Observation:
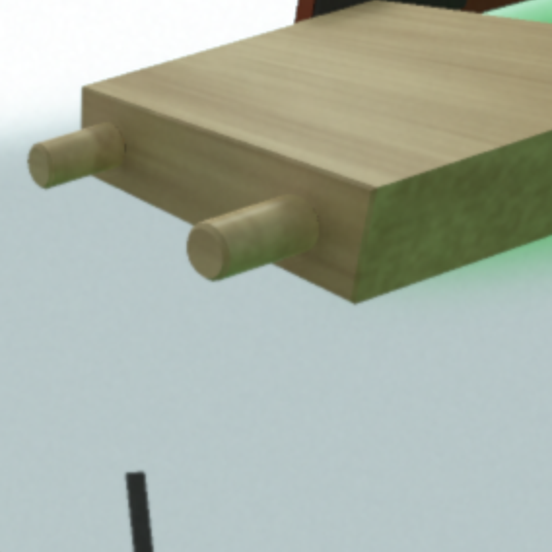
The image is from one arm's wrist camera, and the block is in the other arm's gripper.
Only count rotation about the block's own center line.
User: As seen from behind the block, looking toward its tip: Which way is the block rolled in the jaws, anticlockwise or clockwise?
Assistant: Clockwise
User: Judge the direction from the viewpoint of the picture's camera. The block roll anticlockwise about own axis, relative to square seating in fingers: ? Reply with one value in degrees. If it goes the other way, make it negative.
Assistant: 7
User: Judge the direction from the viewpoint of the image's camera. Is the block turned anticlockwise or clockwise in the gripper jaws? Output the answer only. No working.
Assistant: Anticlockwise
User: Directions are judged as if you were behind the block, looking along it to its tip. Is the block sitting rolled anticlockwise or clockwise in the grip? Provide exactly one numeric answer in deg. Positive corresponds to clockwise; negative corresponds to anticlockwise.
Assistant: 7
